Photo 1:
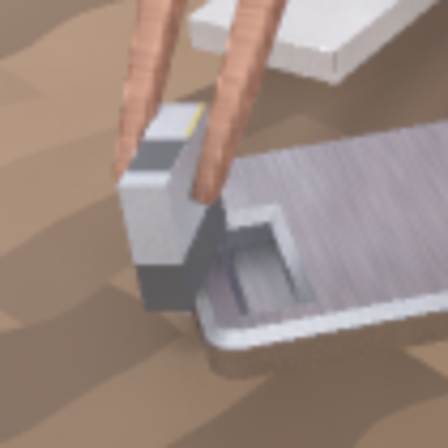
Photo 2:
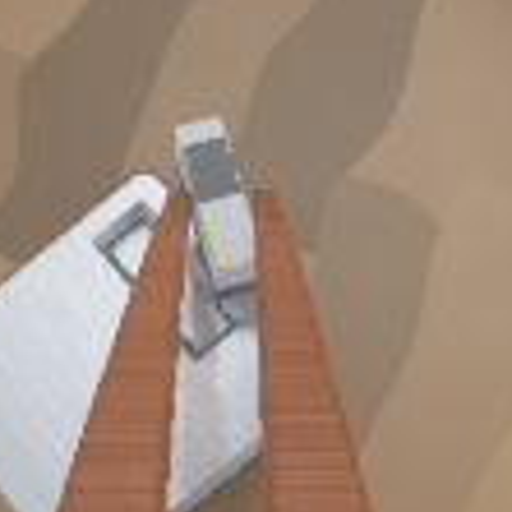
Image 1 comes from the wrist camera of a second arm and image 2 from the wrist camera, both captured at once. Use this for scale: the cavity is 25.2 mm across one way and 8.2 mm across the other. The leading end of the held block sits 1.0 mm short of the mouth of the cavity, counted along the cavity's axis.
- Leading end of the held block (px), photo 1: (187, 268)
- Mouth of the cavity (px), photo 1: (260, 257)
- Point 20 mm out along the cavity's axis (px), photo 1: (249, 148)
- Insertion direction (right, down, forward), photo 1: [0.08, 0.83, 0.56]
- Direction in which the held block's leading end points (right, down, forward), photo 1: [0.14, 0.84, 0.52]
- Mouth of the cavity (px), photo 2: (168, 279)
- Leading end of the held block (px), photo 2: (215, 231)
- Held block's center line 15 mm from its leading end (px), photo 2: (217, 205)
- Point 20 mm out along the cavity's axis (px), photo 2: (156, 248)
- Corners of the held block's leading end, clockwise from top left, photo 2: (176, 173), (216, 162), (256, 290), (214, 302)
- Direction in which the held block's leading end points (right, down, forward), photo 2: [-0.04, 0.36, 0.93]
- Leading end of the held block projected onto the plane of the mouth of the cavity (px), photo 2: (216, 232)
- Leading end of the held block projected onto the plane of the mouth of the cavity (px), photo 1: (188, 273)

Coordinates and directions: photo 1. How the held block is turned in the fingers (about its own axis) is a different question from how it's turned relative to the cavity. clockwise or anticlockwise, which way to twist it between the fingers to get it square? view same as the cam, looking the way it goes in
clockwise

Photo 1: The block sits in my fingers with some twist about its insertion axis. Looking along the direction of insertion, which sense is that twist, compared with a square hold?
Counterclockwise

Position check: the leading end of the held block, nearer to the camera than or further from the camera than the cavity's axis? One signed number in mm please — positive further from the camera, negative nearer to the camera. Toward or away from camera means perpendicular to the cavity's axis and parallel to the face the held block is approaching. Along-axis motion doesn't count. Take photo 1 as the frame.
-2

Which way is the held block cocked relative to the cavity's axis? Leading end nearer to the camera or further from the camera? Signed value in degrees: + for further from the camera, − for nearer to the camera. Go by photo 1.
-2

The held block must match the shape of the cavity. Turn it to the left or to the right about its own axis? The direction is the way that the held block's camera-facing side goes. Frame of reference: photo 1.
Right
